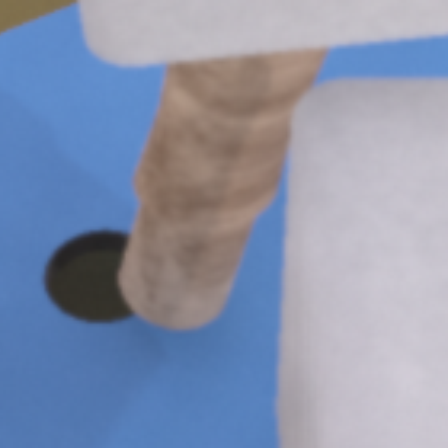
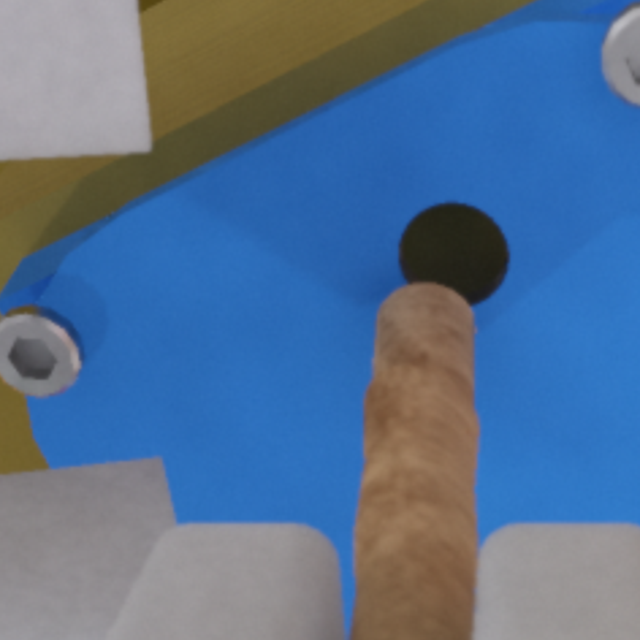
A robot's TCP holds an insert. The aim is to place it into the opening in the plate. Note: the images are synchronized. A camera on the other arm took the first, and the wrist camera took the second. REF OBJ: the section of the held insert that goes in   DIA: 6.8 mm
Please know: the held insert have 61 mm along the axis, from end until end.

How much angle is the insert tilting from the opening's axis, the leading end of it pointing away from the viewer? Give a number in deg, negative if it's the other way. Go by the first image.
-1
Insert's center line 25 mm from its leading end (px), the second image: [415, 588]
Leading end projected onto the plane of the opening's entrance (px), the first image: [173, 296]
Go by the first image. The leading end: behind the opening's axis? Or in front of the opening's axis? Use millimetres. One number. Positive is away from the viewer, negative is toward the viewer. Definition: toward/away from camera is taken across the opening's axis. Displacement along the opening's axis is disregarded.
-2
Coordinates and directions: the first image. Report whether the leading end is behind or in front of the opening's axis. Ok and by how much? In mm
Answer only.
In front, 2 mm
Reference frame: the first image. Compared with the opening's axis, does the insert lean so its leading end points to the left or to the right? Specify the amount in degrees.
Left, 13 deg
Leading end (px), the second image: [425, 321]
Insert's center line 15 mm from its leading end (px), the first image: [225, 120]
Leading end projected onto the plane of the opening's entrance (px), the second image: [426, 316]
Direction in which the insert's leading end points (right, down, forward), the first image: [-0.18, 0.63, 0.76]
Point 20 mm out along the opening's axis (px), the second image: [437, 395]
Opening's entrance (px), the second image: [453, 256]
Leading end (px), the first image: [172, 288]
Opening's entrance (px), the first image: [102, 275]
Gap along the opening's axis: 1 mm
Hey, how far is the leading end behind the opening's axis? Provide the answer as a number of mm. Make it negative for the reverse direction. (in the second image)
+5
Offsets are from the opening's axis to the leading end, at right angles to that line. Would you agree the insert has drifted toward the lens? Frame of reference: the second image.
No
